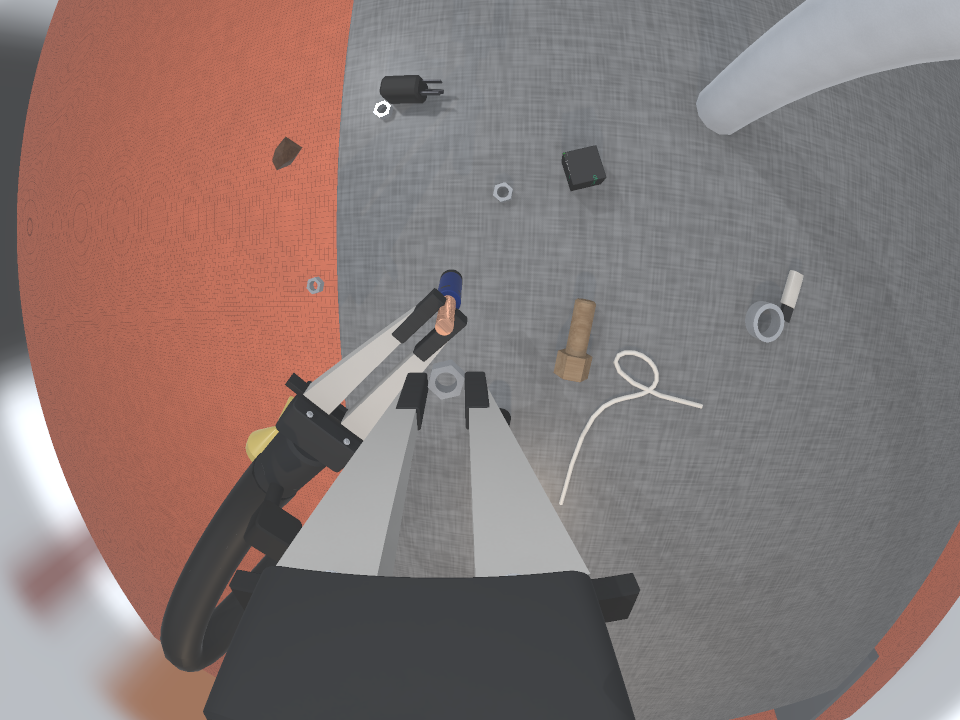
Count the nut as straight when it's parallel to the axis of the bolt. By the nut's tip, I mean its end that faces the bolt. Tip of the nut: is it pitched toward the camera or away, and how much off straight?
Away, 9°
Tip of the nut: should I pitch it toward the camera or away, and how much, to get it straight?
Toward, 9°
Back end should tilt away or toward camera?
away
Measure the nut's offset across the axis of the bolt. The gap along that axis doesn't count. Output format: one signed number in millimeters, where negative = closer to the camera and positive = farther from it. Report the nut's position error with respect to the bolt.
16.2
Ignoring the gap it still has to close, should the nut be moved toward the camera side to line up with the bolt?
Yes
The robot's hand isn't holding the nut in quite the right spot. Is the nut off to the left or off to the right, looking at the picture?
It's off to the right.
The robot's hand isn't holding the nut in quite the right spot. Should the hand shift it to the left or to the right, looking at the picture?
It should shift it to the left.
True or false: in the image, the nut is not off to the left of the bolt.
True
